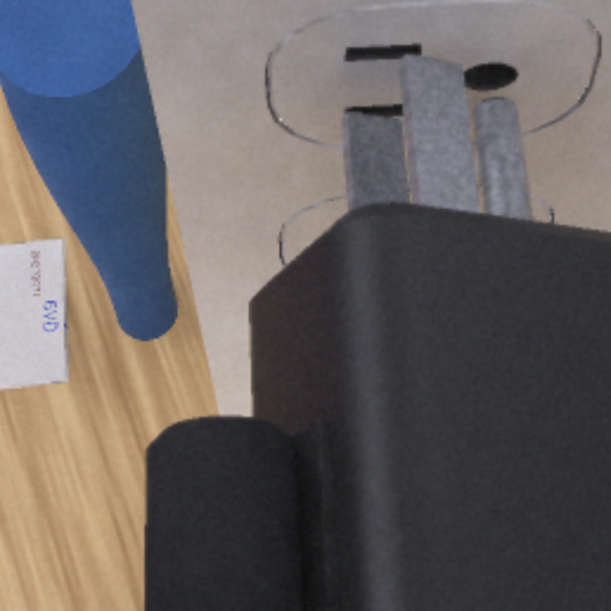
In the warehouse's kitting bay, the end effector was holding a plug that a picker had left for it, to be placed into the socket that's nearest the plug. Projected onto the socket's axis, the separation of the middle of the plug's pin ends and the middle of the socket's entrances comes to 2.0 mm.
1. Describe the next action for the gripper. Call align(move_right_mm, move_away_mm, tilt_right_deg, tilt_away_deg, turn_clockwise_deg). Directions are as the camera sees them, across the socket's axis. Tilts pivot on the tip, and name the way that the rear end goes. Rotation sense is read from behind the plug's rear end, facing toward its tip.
align(-1.1, -0.1, 0, 0, -26)
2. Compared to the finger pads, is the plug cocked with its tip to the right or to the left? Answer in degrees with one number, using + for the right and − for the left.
0.0
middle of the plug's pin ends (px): (444, 96)
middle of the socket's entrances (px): (431, 80)
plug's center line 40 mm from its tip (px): (491, 506)
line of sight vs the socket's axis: 62.3°
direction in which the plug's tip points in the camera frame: [-0.06, -0.82, 0.57]
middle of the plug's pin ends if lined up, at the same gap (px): (433, 97)
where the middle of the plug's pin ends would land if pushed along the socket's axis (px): (442, 79)
